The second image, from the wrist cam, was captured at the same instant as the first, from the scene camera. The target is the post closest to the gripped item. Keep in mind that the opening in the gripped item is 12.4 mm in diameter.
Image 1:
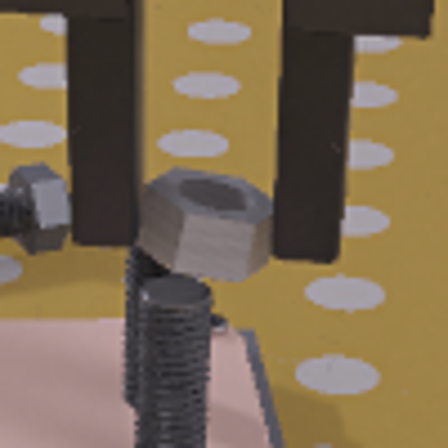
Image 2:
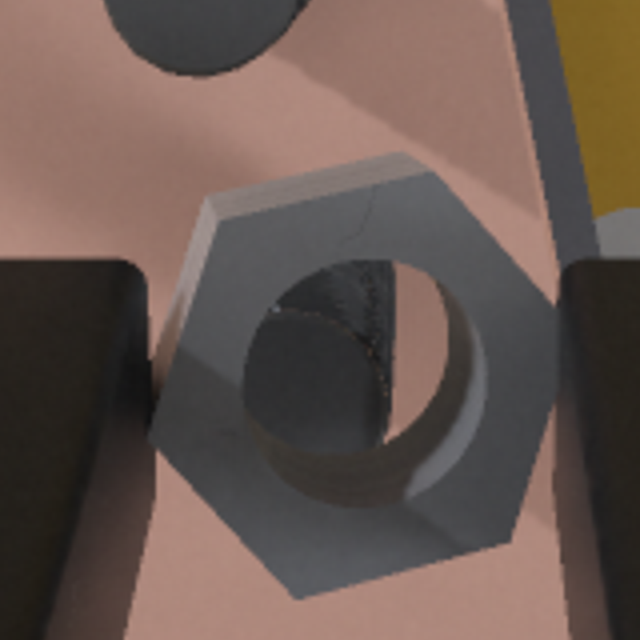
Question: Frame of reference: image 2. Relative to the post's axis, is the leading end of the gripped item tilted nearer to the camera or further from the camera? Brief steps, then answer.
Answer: Leading end at (339, 342)
10 mm back along its center line: (365, 382)
If it were straight, that would be at (330, 393)
The difference has a component of 16.9 px nearer to the camera
At about 19.87 px/mm, that's 16.9 / 19.87 = 0.9 mm
Its tail end leans asin(0.9 / 10) = 5° that way, so its leading end points further from the camera
=> further

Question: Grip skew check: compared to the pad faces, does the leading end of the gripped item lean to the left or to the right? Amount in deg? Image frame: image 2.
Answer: 10° left

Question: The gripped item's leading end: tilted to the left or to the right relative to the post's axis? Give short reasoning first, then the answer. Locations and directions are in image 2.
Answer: Leading end at (339, 342)
10 mm back along its center line: (365, 382)
If it were straight, that would be at (330, 393)
The difference has a component of 32.0 px to the right
At about 19.96 px/mm, that's 32.0 / 19.96 = 1.6 mm
Its tail end leans asin(1.6 / 10) = 9° that way, so its leading end points to the left
=> left

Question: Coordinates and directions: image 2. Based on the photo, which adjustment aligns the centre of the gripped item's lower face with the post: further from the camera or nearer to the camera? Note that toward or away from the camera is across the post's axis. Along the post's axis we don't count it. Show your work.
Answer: Image 2: leading end at (339, 342), post at (288, 412)
Image 1: leading end at (200, 254), post at (176, 290)
Let g be the gap along the axis, d the offset away from image 2's camera, and s the offset to the right in image 2
s ≈ 2.0 mm
In image 2 it looks -4.3 mm out along the axis: 0.29 g + 0.96 d - 0.03 s = -4.3
In image 1 it looks 5.8 mm out along the axis: 0.91 g - 0.41 d - 0.12 s = 5.8
Solving: g = 4.1 mm, d = -5.7 mm
=> further

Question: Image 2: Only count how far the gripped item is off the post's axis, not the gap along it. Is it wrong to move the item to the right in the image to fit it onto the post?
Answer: Yes

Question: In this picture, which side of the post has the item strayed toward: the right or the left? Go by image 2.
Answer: It has strayed toward the right.
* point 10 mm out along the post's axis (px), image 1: (179, 232)
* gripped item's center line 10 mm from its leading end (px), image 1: (214, 196)
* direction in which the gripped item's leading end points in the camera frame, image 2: [-0.17, 0.04, 0.98]
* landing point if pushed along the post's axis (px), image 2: (342, 323)
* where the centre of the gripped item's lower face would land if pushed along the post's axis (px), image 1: (199, 278)
